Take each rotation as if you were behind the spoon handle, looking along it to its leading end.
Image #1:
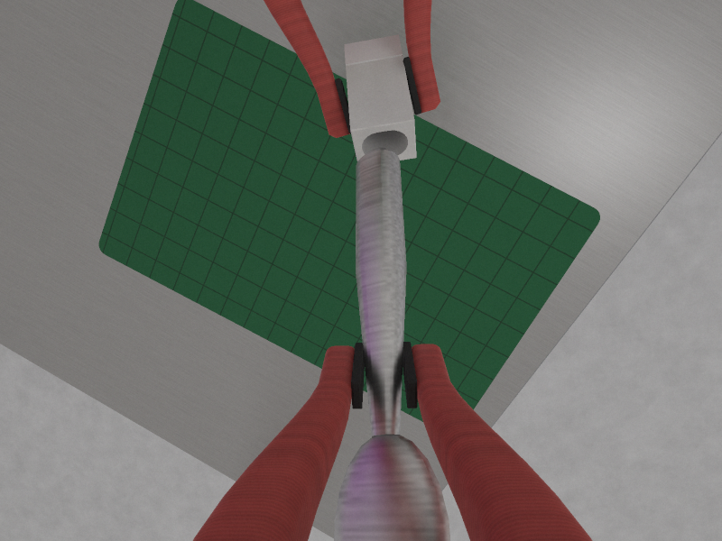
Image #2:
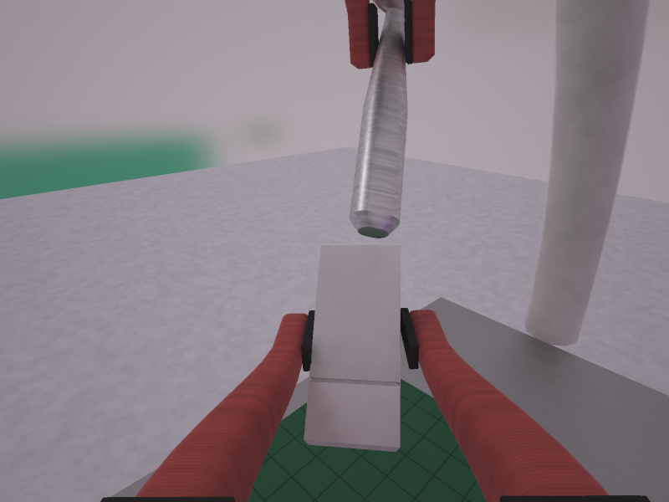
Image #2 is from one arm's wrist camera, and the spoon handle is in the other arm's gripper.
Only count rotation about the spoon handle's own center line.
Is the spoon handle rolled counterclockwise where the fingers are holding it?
Yes
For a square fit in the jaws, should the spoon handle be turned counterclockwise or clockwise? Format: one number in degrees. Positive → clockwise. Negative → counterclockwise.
27
